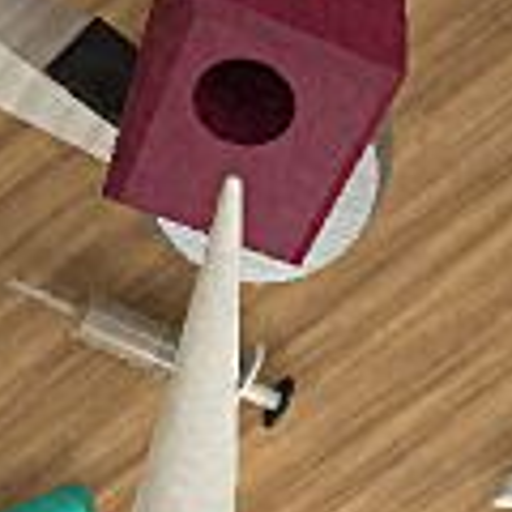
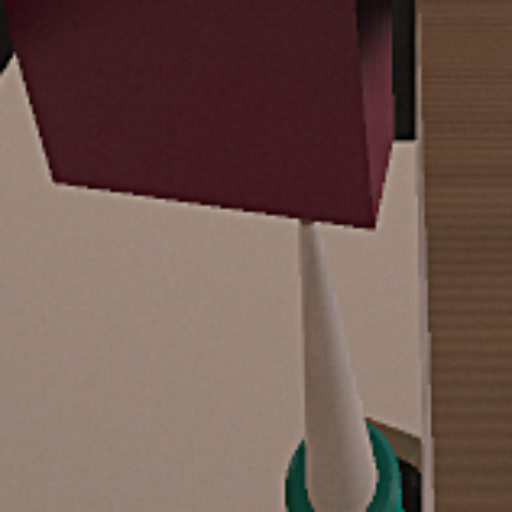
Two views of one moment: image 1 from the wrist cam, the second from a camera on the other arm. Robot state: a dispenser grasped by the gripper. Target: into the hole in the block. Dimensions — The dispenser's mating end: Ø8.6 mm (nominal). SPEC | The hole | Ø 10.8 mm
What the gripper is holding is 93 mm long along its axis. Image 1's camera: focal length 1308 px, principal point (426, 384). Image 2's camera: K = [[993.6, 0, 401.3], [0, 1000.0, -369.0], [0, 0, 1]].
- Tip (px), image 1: (233, 184)
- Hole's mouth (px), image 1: (244, 103)
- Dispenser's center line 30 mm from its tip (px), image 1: (200, 404)
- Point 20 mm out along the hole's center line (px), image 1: (226, 222)
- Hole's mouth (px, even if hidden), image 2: (300, 128)
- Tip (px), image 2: (307, 218)
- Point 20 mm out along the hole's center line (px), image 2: (317, 262)
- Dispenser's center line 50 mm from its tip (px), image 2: (342, 485)
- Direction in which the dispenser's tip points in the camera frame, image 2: [-0.05, -0.90, -0.43]
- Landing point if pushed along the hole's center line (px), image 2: (295, 126)
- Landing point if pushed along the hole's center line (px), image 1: (244, 107)
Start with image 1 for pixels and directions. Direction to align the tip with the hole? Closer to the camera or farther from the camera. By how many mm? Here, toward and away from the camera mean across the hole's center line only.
Closer, 1 mm
